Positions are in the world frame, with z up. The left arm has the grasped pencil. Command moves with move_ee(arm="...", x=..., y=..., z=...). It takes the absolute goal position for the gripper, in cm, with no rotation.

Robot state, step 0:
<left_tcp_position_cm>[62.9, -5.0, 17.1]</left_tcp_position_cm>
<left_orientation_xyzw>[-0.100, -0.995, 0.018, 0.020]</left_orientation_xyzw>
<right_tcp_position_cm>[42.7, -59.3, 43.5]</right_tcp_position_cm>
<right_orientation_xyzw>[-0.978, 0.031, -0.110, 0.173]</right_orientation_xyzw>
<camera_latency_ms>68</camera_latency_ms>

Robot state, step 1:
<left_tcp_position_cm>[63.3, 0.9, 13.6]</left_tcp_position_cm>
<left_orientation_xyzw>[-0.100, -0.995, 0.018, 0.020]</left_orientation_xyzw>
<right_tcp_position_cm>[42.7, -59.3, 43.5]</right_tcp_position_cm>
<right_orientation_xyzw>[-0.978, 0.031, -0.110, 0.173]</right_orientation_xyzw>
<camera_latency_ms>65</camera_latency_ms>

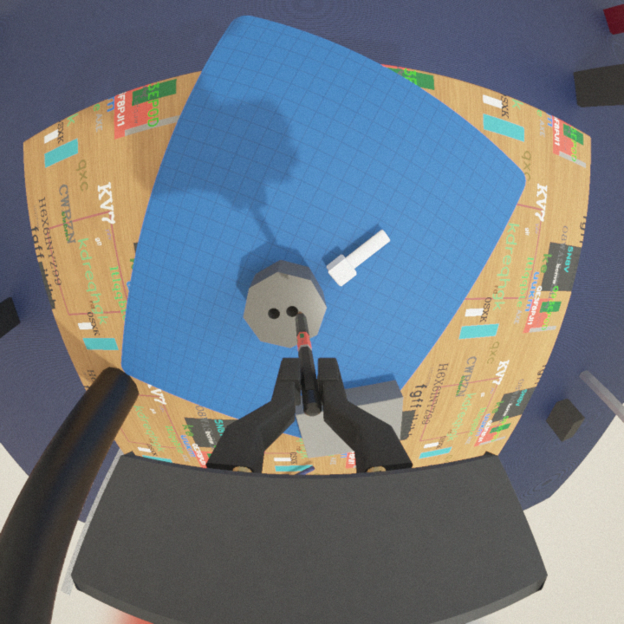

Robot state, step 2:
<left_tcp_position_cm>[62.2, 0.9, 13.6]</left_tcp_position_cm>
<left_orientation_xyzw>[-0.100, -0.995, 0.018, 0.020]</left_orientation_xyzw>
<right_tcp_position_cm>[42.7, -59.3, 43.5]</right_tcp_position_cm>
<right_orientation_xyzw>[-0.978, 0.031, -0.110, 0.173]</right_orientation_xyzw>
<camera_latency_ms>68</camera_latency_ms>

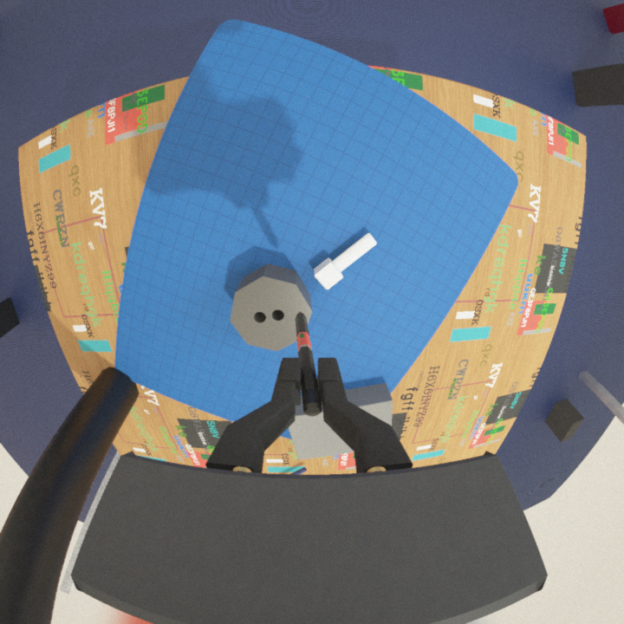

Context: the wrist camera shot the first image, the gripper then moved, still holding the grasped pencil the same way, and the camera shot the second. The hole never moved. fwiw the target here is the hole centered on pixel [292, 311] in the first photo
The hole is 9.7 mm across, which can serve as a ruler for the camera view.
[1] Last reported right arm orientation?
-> [-0.978, 0.031, -0.110, 0.173]
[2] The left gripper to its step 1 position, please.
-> move_ee(arm="left", x=63.3, y=0.9, z=13.6)
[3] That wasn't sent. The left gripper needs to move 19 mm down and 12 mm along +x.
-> move_ee(arm="left", x=63.4, y=0.9, z=11.7)
